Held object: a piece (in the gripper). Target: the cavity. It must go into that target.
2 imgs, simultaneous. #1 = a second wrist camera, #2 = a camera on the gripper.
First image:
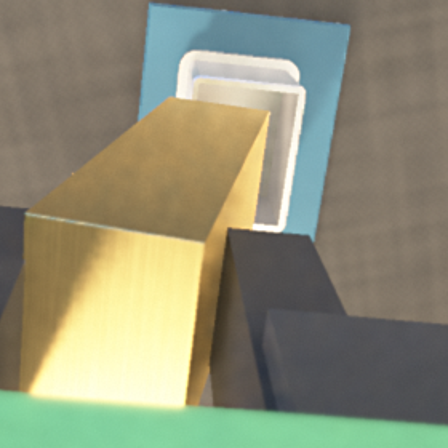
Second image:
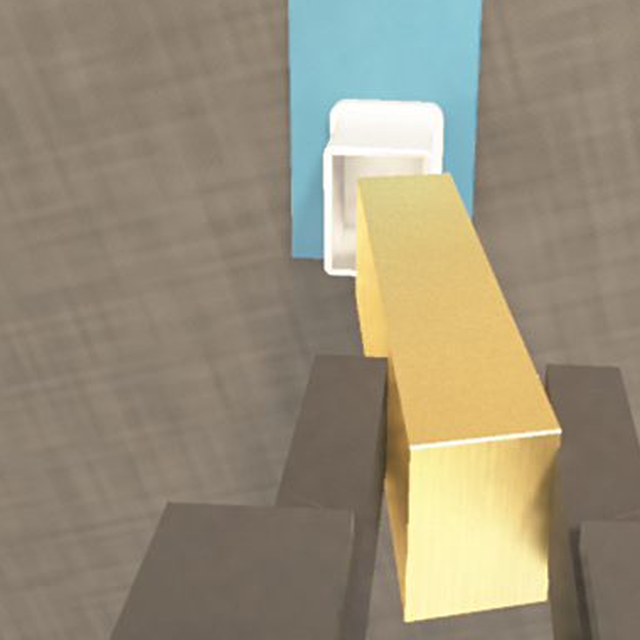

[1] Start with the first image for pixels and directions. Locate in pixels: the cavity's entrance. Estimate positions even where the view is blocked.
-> [240, 157]
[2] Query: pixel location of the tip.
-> [210, 173]
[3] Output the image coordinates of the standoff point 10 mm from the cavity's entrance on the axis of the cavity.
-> [244, 169]
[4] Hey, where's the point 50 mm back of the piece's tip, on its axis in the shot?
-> [156, 260]
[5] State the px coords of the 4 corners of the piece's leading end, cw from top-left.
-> [169, 96], [269, 110], [250, 247], [155, 231]
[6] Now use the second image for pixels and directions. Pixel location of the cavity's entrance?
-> [376, 215]
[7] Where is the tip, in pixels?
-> [402, 234]
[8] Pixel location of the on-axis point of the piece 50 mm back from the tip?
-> [444, 389]
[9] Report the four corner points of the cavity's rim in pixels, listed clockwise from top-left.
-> [330, 153], [424, 157], [420, 273], [331, 269]
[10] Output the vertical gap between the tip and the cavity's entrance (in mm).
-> 10.6 mm
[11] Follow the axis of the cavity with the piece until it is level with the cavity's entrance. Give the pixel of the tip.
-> [405, 211]
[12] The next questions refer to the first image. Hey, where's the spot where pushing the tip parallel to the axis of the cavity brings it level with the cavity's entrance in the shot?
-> [208, 159]
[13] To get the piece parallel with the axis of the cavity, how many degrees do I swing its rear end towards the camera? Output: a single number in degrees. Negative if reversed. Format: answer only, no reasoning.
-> -4
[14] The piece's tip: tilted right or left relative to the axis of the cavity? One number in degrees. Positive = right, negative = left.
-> 11
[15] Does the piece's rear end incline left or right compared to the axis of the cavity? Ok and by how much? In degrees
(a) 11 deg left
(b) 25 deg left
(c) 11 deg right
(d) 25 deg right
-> a
